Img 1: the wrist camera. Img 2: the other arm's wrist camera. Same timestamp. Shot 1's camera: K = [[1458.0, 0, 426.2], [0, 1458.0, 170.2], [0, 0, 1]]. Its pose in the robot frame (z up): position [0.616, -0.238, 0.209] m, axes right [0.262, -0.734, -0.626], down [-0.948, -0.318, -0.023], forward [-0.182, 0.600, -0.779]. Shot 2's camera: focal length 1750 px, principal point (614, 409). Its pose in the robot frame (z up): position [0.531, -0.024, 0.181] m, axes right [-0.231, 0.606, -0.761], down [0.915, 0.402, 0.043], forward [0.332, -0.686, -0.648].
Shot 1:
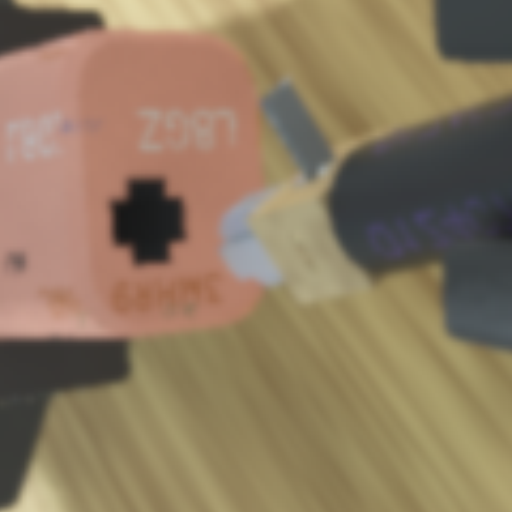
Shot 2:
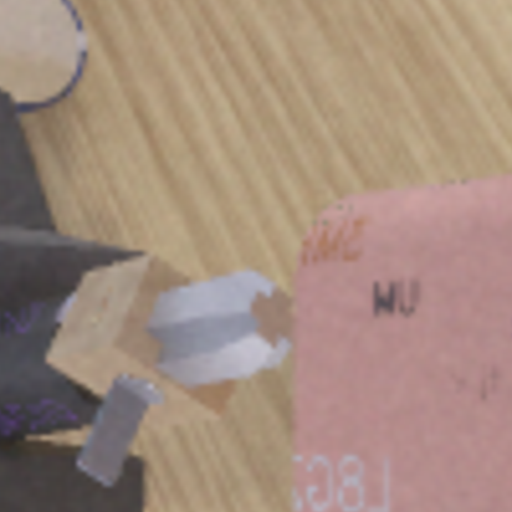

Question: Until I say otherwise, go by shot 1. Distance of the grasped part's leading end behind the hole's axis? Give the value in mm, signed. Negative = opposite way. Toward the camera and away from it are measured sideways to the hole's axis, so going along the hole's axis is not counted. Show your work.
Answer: Shot 1: tip at (238, 245), hole at (148, 221)
Shot 2: tip at (275, 316), hole at (375, 353)
Let g be the gap along the axis, d the offset away from shot 1's camera, and s the offset downward in shot 1
s ≈ 3.3 mm
In shot 1 it looks 8.3 mm out along the axis: 0.55 g + 0.84 d - 0.02 s = 8.3
In shot 2 it looks 8.0 mm out along the axis: 0.64 g - 0.76 d - 0.05 s = 8.0
Solving: g = 13.8 mm, d = 0.9 mm
So: 0.9
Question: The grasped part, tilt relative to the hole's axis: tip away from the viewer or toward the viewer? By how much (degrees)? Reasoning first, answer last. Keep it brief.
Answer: If it were straight, the grasped part would be seen about 37° from end-on
It's seen about 36° from end-on
Its rear end leans 37 - 36 = 1° toward the viewer, so its tip points away from the viewer
So: Away, 1 degree
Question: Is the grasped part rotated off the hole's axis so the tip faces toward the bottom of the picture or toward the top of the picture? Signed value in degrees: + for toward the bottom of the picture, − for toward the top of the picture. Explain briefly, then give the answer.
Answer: Tip at (238, 245)
30 mm back along its center line: (446, 188)
If it were straight, that would be at (456, 227)
The difference has a component of 39.1 px toward the top of the picture
At about 12.09 px/mm, that's 39.1 / 12.09 = 3.2 mm
Its rear end leans asin(3.2 / 30) = 6° that way, so its tip points toward the bottom of the picture
So: 6
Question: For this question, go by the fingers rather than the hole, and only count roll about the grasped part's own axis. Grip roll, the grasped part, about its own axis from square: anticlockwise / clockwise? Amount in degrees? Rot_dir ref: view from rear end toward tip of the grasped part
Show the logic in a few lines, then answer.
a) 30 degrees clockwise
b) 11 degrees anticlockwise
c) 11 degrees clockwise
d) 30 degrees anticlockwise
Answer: Across its tip, its midline runs from (225, 225) to (252, 265)
Square in the fingers, that would run from (235, 221) to (242, 270)
So it's rolled about 30° anticlockwise
So: d
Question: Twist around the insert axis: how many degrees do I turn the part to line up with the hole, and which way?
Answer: 30°, clockwise
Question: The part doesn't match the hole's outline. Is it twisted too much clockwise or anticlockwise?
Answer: anticlockwise
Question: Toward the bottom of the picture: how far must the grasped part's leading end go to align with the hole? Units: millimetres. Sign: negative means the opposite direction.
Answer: -3.3
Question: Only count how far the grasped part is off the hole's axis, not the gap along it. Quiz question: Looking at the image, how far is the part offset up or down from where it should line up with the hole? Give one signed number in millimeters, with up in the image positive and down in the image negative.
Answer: -3.3 mm
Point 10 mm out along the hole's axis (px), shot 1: (205, 214)
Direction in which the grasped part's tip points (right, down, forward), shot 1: [-0.66, 0.19, 0.72]
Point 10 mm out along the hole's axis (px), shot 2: (294, 355)
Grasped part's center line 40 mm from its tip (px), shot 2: (16, 375)
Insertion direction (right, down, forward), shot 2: [0.74, 0.00, -0.67]
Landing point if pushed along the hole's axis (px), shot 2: (385, 309)
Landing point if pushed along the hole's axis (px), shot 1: (159, 252)
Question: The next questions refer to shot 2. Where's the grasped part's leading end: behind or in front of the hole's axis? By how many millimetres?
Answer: Behind, 1.2 mm
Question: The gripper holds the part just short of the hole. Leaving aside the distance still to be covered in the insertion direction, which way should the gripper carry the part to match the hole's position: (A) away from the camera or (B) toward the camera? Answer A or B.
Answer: B
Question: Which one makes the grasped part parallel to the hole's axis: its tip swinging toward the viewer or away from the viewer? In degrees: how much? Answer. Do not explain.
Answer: Toward, 2 degrees
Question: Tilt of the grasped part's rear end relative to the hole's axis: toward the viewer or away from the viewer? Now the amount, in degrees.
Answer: Toward, 2 degrees
